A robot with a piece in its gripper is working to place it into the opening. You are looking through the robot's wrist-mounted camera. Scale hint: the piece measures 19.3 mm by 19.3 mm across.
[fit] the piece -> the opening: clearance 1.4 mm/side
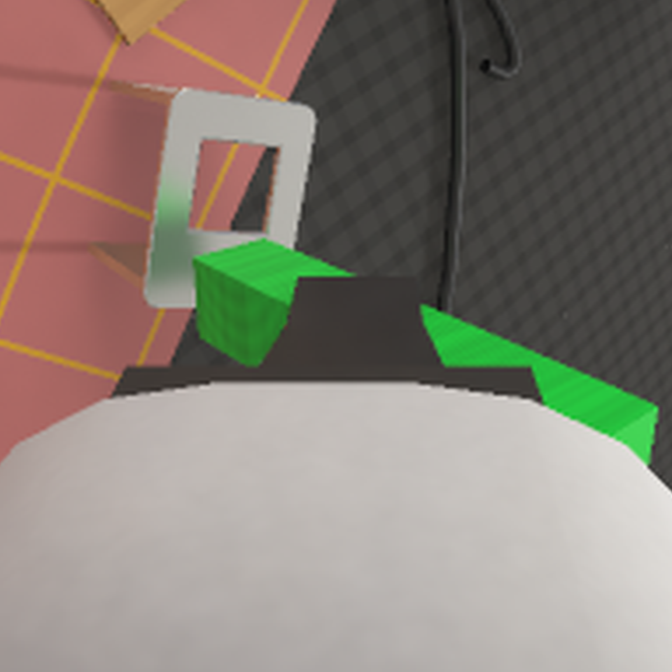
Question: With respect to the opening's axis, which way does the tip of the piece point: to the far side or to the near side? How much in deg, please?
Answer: near side, 5 degrees
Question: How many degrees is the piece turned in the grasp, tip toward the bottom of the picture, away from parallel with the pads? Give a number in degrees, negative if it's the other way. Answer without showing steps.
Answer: 0
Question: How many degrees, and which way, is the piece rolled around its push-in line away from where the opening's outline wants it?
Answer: 14° counterclockwise.
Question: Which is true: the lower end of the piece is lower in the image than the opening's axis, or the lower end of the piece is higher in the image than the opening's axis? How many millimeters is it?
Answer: lower, 22 mm
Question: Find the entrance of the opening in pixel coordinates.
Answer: (236, 188)
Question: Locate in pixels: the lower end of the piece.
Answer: (231, 287)
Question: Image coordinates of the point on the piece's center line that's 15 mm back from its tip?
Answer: (269, 306)
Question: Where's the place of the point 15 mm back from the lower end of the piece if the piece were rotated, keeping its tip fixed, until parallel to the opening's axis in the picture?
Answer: (264, 306)
